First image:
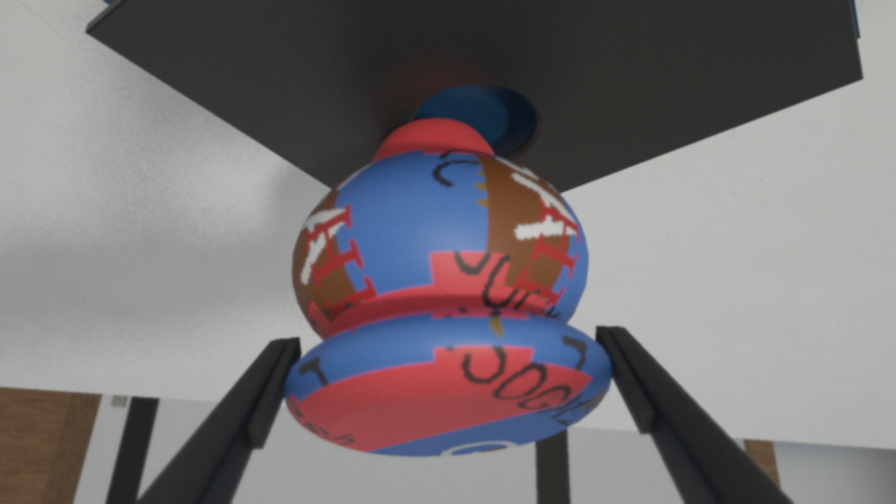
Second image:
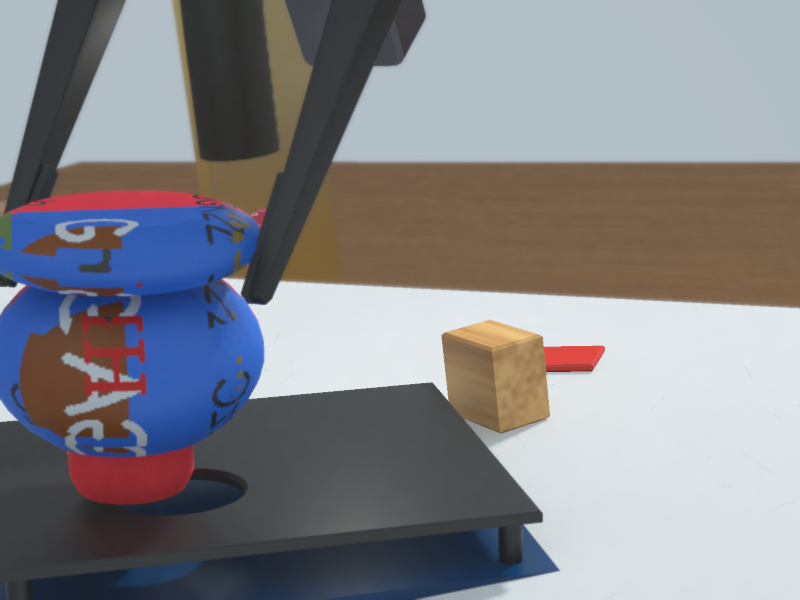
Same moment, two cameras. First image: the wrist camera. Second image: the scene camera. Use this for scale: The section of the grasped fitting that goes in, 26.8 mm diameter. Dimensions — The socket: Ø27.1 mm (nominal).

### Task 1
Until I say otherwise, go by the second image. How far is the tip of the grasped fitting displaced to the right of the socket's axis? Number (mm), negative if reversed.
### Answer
-10.3
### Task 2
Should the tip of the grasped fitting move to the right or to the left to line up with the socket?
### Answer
Right
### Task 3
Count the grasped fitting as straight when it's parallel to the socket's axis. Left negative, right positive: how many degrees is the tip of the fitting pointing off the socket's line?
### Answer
-2°
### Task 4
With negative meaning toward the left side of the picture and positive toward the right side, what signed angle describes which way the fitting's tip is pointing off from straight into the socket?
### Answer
-2°
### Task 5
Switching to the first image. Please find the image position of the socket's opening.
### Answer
(474,131)
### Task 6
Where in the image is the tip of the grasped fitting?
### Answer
(433,153)
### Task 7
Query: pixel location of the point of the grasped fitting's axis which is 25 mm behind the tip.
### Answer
(439,252)
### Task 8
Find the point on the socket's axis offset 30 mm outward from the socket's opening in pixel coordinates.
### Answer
(482,253)
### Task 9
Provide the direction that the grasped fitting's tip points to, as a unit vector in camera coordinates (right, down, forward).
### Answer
[-0.07, -0.87, 0.48]
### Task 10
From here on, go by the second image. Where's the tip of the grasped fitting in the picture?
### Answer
(132,485)
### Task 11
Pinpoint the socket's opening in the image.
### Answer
(181,490)
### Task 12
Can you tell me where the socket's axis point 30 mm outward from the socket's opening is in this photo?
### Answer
(172,357)
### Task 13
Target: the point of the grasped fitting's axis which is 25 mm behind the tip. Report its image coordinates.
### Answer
(128,374)
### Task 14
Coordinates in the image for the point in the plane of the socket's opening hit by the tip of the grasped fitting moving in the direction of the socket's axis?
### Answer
(133,494)
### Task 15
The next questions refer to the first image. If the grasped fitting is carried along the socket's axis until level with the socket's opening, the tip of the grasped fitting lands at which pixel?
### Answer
(432,146)
